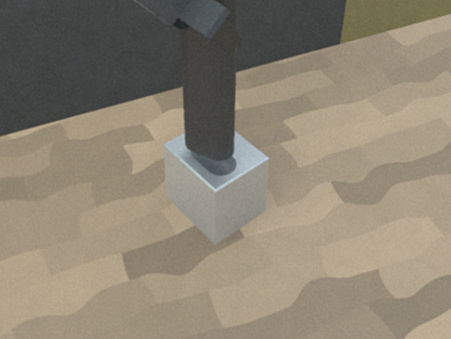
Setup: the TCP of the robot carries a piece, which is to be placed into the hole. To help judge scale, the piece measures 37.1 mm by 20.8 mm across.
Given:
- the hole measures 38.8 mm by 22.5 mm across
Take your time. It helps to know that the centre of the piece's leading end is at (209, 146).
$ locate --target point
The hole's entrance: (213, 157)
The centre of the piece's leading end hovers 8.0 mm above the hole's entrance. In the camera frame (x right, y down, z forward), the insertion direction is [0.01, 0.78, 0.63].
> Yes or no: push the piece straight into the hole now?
No. Turn the piece 21° clockwise, as seen from its tail end. Move the piece 3 mm right and 3 mm towards the camera. Then slide it straight in.
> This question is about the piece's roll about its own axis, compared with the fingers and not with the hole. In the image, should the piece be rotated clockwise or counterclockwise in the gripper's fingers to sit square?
clockwise
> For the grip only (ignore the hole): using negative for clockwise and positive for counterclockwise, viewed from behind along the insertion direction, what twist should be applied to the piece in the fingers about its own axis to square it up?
-21°
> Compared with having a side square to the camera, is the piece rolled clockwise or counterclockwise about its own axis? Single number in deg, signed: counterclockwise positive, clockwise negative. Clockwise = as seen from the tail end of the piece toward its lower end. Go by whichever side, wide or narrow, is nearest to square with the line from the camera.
-30
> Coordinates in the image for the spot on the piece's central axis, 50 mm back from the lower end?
(208, 91)
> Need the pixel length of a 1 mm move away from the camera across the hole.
1.0
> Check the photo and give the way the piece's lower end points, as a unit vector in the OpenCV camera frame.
[0.01, 0.78, 0.63]
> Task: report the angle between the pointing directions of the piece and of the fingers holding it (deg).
40°
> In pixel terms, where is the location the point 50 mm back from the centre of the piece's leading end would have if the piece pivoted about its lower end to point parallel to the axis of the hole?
(208, 91)
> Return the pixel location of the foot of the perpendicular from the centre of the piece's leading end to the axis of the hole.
(213, 149)
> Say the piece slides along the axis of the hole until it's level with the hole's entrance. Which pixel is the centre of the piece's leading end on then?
(209, 154)
